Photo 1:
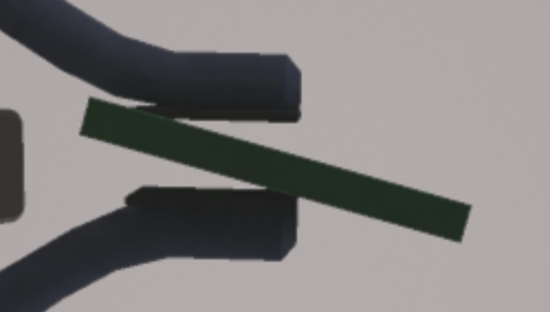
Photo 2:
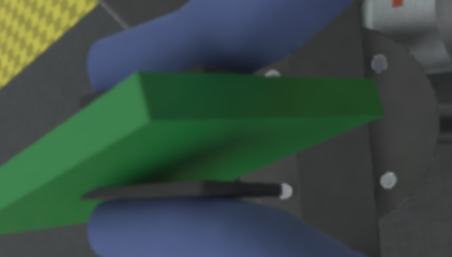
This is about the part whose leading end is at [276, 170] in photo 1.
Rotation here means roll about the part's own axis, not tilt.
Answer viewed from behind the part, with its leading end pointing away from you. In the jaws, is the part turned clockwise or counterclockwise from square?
Counterclockwise
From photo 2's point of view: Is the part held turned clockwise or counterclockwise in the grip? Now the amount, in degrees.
Counterclockwise, 14.4°
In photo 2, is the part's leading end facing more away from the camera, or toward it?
Away
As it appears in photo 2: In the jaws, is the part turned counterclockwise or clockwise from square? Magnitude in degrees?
Counterclockwise, 14.4°
